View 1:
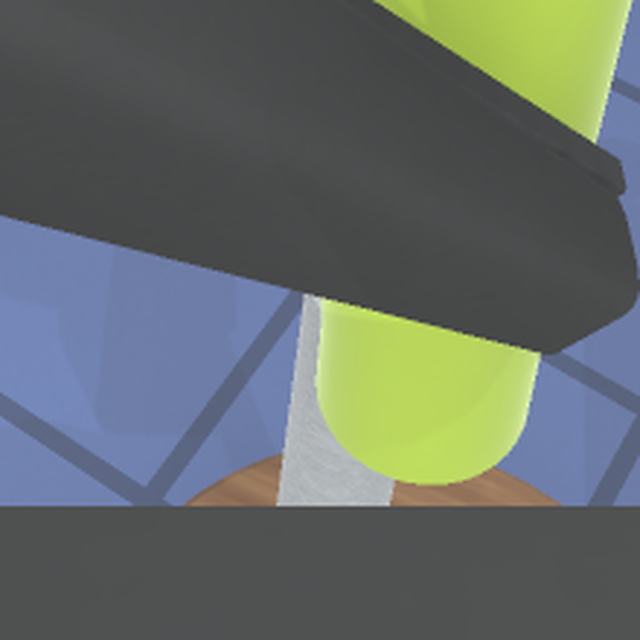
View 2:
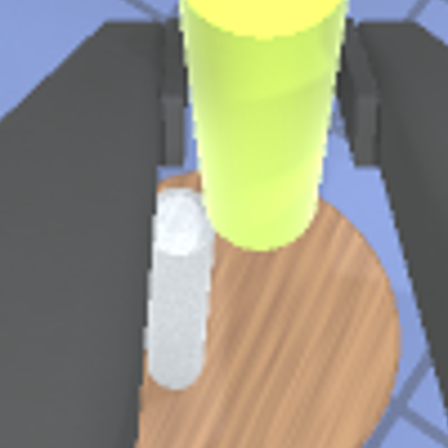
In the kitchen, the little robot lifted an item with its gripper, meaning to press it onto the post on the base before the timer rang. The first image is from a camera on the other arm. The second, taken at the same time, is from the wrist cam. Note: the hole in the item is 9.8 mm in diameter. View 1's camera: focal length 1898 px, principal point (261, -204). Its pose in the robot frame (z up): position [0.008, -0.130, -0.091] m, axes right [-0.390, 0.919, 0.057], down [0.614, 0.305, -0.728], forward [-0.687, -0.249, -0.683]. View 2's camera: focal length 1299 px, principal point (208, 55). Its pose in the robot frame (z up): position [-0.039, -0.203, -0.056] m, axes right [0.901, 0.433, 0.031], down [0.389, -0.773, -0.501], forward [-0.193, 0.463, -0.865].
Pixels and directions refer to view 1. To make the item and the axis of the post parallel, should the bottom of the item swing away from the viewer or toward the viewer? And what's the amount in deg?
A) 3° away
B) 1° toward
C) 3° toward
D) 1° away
A
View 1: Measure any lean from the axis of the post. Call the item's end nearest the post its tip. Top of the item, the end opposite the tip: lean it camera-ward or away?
Camera-ward
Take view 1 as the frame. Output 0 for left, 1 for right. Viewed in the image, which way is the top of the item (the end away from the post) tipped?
0
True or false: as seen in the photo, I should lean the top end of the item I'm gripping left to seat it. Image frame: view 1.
False
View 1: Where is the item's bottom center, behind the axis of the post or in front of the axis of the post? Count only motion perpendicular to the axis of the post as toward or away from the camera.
In front
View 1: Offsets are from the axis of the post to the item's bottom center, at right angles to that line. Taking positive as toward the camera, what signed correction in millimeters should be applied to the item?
-9.1 mm
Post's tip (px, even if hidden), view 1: (374, 263)
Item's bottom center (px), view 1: (421, 389)
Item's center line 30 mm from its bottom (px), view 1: (469, 82)
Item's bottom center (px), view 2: (260, 197)
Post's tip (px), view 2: (179, 214)
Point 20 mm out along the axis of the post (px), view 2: (181, 143)
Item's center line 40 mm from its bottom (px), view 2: (262, 37)
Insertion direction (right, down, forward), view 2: [-0.03, 0.50, 0.86]
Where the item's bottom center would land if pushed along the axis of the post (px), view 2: (259, 199)
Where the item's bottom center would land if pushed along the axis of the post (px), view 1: (420, 394)
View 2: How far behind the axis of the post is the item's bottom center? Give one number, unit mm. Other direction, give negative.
3.1
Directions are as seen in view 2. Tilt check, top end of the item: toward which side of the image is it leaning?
Left
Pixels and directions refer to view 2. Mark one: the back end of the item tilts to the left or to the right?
left
